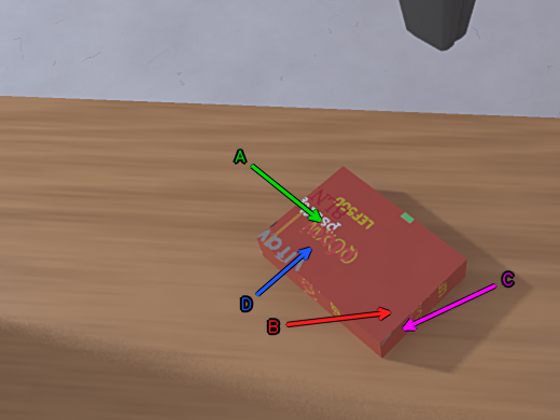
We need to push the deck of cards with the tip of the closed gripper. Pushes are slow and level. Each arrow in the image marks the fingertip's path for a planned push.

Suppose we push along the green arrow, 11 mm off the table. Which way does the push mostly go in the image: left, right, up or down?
right

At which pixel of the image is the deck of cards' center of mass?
[361, 257]

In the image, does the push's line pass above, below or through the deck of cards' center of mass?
Through it

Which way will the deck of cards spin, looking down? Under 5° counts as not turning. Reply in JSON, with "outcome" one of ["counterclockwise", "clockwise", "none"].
{"outcome": "none"}
